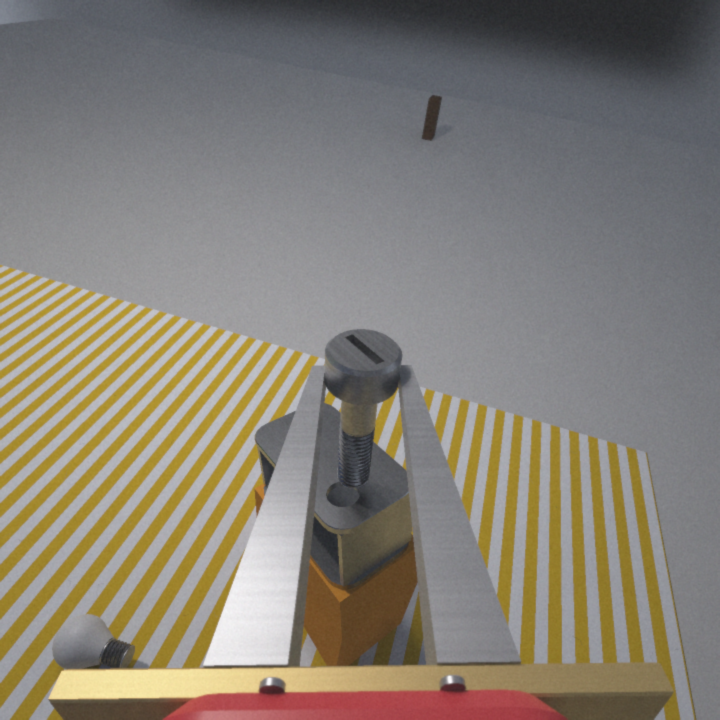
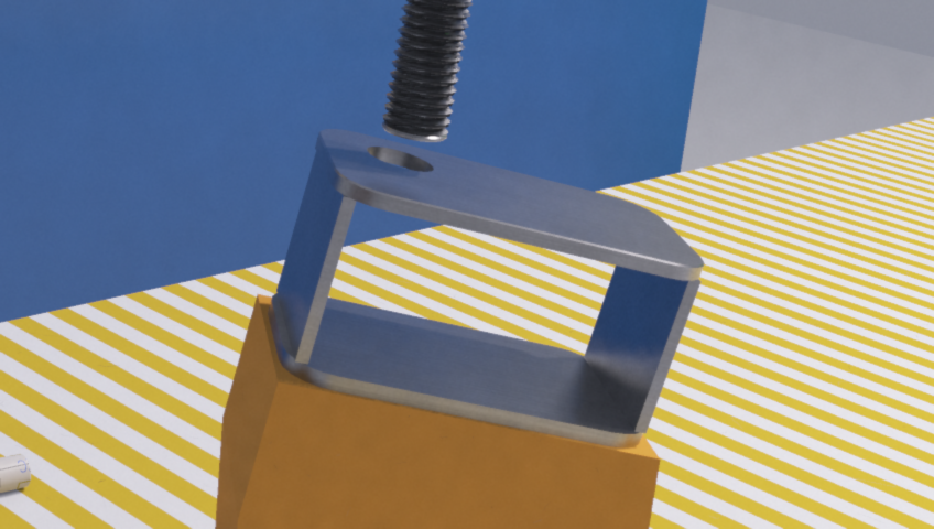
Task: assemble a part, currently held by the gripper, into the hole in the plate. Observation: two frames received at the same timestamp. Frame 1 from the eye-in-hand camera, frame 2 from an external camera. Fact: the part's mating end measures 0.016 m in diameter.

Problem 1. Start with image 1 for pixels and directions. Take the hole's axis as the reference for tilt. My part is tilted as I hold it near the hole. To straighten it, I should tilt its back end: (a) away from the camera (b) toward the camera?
a
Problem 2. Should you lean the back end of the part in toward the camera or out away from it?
away
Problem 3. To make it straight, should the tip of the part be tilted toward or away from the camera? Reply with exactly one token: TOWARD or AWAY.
TOWARD
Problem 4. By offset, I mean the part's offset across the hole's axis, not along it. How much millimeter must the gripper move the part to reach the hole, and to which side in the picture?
5.3 mm to the left
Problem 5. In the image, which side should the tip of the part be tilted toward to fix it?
Right
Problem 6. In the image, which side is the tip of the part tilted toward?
Left
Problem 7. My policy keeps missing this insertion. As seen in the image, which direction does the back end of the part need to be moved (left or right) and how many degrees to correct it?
Left, 4 degrees
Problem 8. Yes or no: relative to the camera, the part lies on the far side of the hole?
Yes
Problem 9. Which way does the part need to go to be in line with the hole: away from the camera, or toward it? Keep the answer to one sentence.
It needs to go toward the camera.
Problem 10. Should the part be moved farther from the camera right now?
No
